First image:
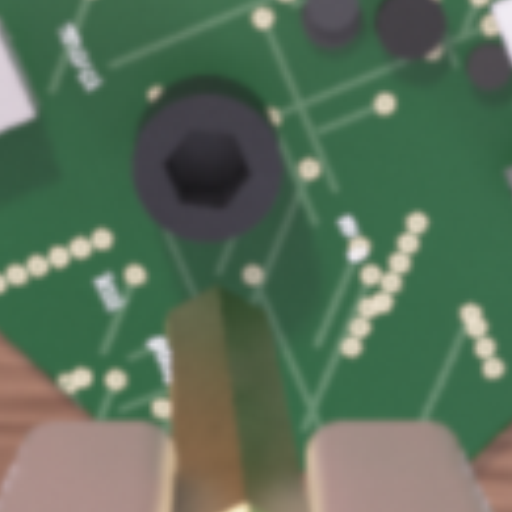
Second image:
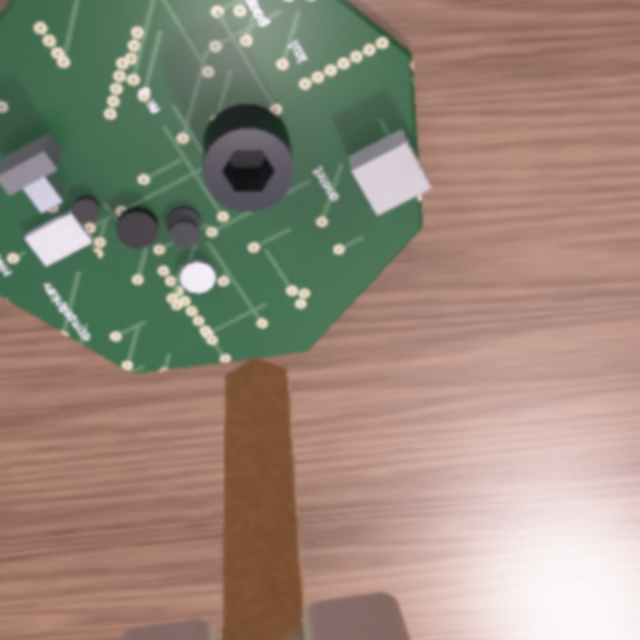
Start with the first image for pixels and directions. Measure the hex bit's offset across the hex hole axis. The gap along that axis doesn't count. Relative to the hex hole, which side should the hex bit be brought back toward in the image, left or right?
Left
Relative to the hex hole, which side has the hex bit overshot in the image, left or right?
Right
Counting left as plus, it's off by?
-0.6 mm
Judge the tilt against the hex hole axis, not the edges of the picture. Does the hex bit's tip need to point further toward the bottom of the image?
No
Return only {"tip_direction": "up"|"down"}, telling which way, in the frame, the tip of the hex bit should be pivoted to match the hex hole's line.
{"tip_direction": "up"}
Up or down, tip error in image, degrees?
Down 2°
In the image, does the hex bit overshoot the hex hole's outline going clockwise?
Yes.
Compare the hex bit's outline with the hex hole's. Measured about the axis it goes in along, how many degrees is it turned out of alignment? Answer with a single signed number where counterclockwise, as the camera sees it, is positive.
-23 degrees
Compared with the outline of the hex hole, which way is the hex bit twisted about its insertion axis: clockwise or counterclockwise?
It's twisted clockwise.
